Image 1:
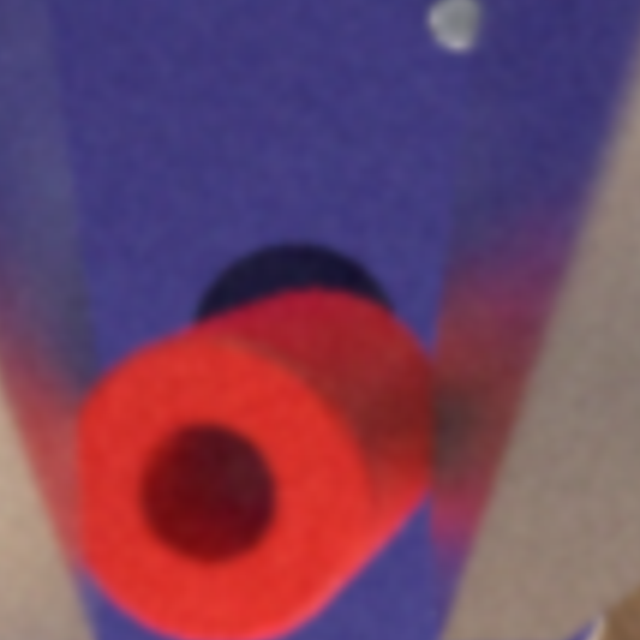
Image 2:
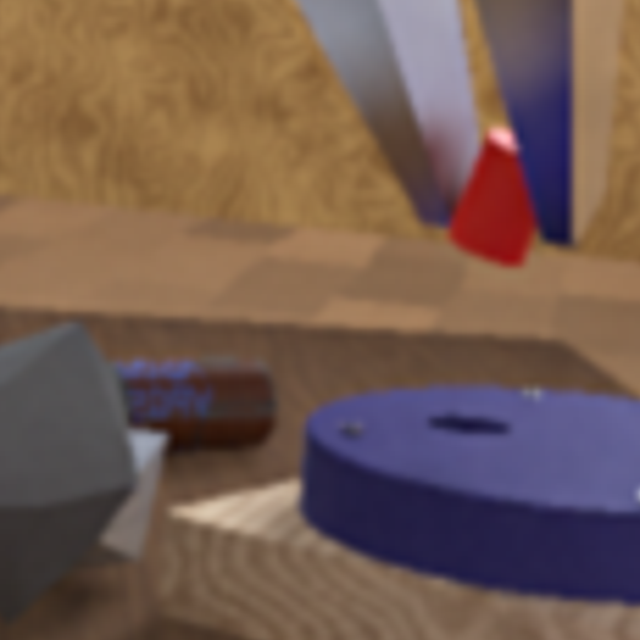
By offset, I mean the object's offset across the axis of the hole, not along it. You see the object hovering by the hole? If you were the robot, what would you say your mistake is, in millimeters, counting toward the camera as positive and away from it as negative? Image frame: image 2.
-1 mm
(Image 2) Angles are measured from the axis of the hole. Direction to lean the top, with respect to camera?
Away from the camera.
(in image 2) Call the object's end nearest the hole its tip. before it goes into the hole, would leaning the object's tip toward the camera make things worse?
no
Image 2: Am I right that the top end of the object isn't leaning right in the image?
No
